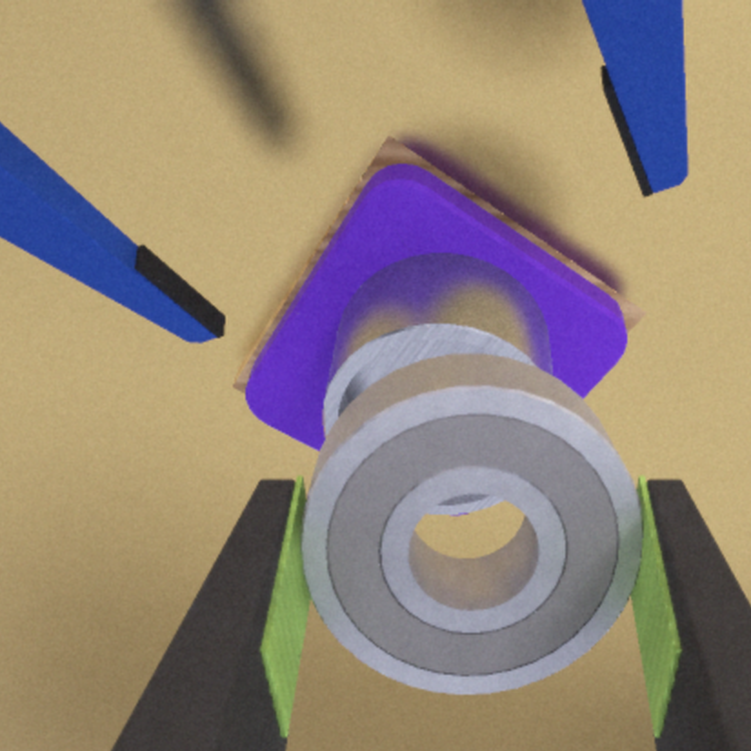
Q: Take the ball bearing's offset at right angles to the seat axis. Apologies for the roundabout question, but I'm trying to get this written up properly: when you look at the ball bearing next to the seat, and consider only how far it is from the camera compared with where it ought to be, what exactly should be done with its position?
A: Move it farther from the camera

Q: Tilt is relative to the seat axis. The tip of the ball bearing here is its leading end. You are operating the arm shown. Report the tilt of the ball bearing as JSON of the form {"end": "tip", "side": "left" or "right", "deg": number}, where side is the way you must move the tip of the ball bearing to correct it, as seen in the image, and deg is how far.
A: {"end": "tip", "side": "right", "deg": 3}

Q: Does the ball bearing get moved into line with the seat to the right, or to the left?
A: left

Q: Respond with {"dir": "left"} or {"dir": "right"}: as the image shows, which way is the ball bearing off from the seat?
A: {"dir": "right"}

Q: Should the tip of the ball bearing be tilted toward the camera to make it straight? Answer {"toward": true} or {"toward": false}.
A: {"toward": true}
